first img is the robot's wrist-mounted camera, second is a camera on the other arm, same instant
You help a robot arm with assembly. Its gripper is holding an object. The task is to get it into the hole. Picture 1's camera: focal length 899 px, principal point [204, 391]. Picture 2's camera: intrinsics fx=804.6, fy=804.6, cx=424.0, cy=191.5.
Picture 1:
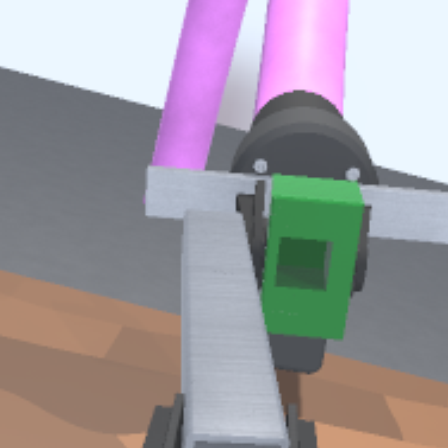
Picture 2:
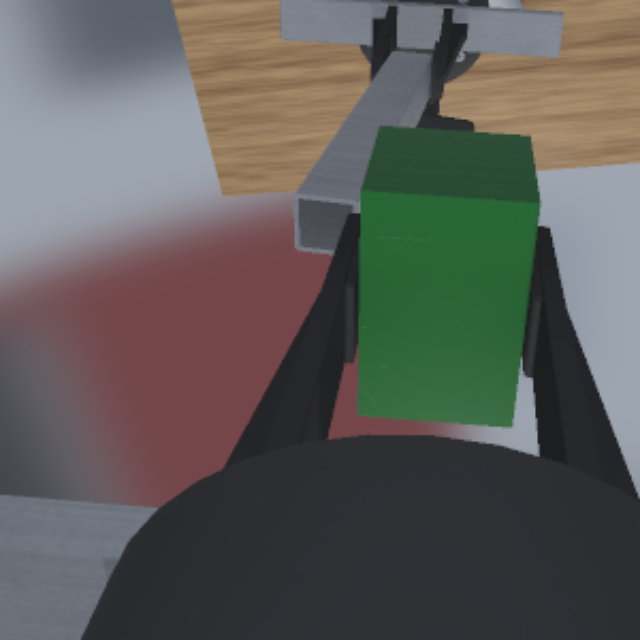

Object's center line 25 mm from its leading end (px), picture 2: [351, 179]
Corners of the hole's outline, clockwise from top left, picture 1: [280, 236], [333, 241], [326, 291], [274, 286]
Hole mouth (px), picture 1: [303, 264]
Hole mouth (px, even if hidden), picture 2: [437, 243]
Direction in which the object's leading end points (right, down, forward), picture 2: [-0.16, 0.44, -0.88]
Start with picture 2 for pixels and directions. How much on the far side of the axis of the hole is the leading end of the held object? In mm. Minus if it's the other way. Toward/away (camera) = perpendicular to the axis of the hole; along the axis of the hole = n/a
18.4
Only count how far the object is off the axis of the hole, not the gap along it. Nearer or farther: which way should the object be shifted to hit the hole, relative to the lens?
Nearer
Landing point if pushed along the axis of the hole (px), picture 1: [218, 209]
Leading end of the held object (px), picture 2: [325, 225]
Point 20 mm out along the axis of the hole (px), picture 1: [305, 287]
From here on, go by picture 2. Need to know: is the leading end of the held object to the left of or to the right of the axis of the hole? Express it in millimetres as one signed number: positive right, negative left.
-23.2
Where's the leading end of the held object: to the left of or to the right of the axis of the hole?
Left
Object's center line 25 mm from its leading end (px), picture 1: [214, 272]
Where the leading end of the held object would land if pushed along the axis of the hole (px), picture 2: [300, 296]
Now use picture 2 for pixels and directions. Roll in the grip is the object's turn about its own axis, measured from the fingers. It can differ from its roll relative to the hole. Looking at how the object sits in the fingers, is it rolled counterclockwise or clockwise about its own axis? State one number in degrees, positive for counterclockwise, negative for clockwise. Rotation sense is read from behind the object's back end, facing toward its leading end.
0
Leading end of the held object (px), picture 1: [211, 239]
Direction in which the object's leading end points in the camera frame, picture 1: [-0.02, -0.46, 0.89]
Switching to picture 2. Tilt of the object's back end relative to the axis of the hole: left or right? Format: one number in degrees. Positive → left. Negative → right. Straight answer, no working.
-6
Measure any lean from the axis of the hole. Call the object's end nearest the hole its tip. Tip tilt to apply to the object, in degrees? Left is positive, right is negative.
-6°
